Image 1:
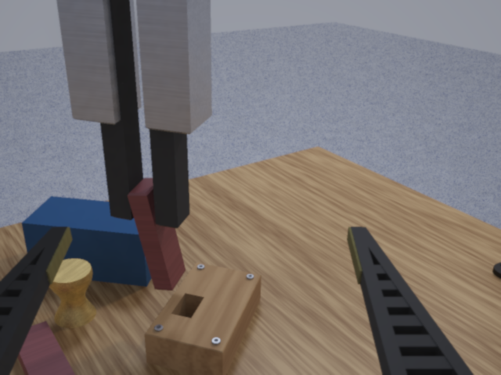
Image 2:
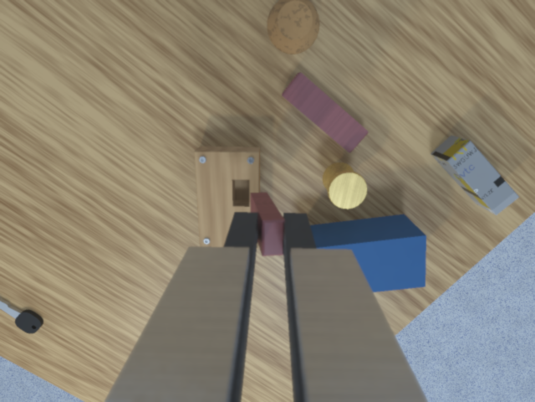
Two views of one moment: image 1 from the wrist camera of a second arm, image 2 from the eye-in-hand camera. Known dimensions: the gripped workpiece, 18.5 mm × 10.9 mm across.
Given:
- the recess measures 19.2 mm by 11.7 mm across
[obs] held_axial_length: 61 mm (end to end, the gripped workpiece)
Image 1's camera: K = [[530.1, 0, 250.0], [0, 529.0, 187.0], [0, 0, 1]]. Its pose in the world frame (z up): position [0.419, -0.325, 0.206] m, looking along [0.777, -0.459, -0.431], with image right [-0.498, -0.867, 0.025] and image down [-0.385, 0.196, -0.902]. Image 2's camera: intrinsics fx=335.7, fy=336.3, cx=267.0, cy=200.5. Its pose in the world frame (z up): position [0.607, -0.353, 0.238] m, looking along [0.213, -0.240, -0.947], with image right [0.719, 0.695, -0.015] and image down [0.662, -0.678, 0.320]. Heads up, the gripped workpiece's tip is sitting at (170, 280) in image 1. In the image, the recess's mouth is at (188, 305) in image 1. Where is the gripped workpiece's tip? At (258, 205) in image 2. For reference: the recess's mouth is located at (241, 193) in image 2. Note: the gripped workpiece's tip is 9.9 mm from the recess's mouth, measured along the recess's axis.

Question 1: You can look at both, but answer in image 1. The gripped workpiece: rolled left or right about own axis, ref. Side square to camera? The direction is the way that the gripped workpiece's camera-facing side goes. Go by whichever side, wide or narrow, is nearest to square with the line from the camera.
left
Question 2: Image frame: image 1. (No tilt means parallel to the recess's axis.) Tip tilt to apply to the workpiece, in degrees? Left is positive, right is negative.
+10.2°
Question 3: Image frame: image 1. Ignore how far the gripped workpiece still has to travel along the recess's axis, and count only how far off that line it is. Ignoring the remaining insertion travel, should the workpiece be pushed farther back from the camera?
No.
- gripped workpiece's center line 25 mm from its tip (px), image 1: (160, 243)
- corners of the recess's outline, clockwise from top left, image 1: (185, 293), (204, 297), (191, 318), (171, 313)
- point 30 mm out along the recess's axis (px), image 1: (186, 259)
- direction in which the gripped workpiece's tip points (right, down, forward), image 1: [0.15, 0.88, 0.45]
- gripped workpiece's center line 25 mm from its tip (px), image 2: (263, 217)
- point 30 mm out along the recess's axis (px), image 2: (236, 208)
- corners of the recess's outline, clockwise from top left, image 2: (232, 179), (249, 179), (249, 206), (232, 206)
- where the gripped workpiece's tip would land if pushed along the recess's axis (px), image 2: (259, 200)
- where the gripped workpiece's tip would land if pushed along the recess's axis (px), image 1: (171, 295)
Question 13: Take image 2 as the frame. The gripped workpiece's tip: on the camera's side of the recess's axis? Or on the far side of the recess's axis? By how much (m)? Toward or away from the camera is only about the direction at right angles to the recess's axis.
0.003 m to the far side
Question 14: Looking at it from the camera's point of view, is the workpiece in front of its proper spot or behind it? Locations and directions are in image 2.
behind
